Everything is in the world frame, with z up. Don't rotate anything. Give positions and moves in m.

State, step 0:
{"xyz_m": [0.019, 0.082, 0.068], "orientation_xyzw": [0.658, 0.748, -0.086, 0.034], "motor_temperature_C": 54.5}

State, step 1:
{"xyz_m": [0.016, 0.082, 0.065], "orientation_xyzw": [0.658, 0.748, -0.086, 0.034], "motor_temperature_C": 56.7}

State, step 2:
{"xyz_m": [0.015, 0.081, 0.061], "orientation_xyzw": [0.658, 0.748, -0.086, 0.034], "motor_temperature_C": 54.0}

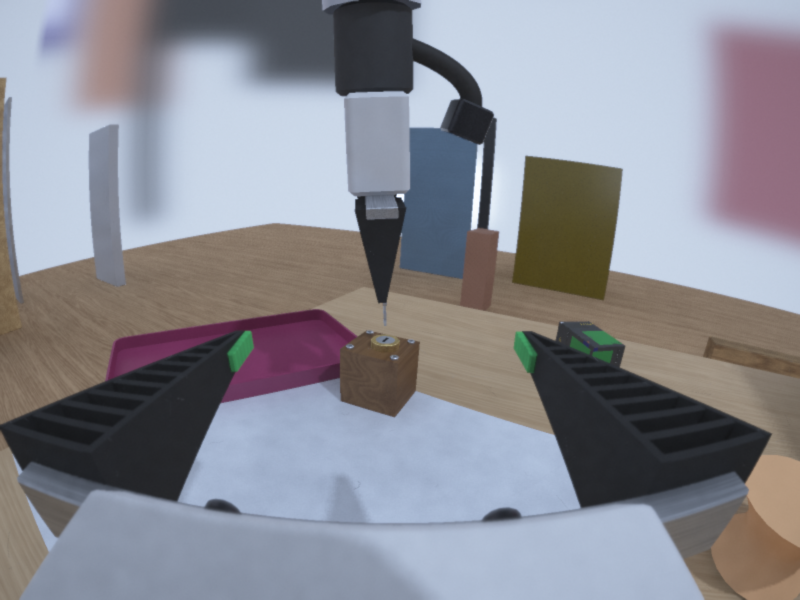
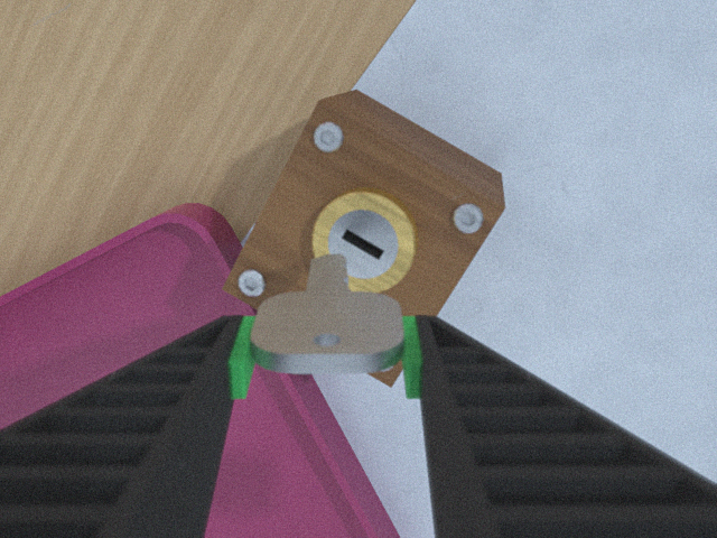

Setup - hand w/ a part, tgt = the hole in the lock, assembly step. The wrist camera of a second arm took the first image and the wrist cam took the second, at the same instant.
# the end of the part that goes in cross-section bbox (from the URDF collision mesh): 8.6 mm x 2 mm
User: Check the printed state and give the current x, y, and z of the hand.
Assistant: [0.015, 0.081, 0.061]
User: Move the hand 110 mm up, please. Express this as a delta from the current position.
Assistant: [0.000, 0.000, 0.110]
